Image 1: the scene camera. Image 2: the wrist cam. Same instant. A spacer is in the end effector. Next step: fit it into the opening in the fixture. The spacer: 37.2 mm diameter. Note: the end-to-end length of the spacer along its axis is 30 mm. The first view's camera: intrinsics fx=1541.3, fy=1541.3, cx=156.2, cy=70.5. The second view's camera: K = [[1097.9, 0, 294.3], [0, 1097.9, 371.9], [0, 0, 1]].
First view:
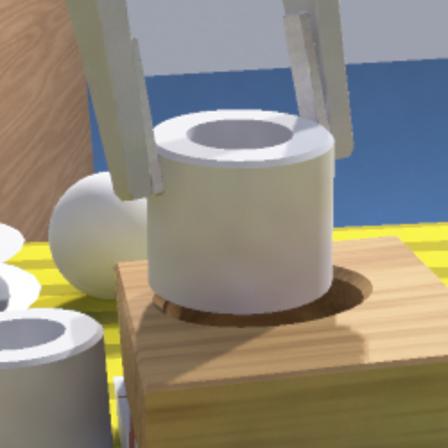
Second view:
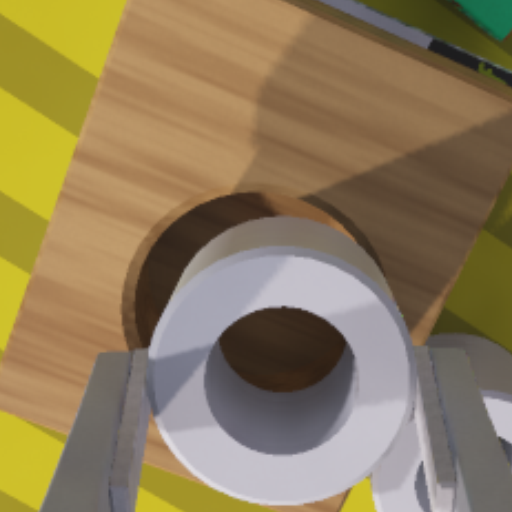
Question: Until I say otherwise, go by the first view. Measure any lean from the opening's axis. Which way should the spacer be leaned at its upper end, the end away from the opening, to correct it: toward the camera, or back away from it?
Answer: Back away from it

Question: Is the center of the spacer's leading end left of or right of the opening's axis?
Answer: left

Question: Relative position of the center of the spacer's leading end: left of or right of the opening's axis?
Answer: left

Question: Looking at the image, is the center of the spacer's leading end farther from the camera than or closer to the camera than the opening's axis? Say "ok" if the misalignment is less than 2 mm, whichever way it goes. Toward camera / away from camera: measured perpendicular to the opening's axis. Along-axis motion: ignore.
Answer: ok

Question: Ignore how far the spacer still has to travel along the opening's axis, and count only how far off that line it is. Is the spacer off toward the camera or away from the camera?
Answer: toward the camera

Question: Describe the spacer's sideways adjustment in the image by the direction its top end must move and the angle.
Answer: Left, 4°

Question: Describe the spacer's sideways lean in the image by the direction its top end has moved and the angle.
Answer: Right, 4°

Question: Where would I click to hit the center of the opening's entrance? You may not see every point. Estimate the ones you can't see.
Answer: [262, 291]

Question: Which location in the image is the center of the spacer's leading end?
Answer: [239, 277]

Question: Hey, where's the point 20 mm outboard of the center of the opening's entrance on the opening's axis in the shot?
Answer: [255, 195]

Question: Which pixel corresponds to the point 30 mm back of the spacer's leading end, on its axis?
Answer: [239, 134]

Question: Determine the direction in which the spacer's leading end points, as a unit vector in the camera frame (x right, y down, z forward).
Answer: [0.01, 0.97, 0.25]

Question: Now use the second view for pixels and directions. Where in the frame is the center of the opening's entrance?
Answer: [256, 315]

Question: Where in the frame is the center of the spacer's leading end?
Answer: [282, 330]

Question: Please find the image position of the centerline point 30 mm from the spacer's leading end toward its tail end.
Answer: [281, 381]

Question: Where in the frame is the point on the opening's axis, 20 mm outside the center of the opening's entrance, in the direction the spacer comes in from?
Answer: [254, 361]

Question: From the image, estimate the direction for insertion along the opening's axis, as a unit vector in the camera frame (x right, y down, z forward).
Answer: [-0.01, -0.38, 0.92]

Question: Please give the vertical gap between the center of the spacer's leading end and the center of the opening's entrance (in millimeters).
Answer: 3.7 mm

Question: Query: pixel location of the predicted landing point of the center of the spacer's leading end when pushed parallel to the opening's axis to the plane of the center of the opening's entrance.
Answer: [282, 322]

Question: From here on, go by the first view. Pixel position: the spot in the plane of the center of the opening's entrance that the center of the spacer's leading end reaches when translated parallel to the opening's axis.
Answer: [240, 294]
